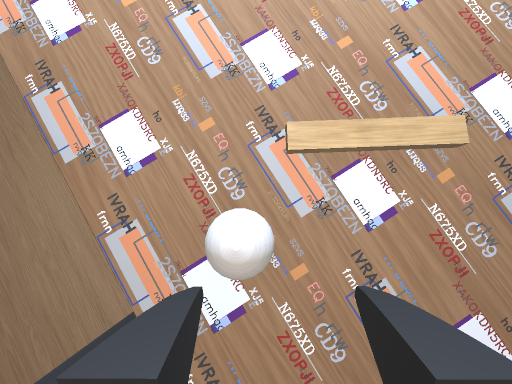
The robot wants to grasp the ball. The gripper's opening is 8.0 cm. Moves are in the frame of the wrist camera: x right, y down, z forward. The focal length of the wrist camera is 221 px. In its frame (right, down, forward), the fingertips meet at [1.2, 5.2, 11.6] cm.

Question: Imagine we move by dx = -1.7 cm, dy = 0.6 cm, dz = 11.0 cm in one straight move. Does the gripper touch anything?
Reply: Yes

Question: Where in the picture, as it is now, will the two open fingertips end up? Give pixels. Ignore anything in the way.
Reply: [211, 248] and [290, 247]

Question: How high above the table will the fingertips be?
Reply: 3.6 cm

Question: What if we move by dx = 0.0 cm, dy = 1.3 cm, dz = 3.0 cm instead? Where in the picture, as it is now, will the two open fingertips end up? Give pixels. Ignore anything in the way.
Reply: [213, 290] and [335, 289]

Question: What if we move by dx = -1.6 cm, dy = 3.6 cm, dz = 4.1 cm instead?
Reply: [194, 315] and [306, 315]

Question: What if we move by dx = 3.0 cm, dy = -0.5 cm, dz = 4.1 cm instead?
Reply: [258, 258] and [371, 257]

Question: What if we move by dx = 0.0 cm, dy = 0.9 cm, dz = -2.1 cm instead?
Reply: [191, 333] and [377, 333]

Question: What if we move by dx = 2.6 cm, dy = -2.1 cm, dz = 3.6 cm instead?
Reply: [253, 236] and [370, 236]

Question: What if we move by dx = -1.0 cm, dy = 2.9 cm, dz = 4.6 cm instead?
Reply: [204, 302] and [314, 302]

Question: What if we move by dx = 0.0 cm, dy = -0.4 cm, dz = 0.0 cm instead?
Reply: [202, 283] and [355, 283]
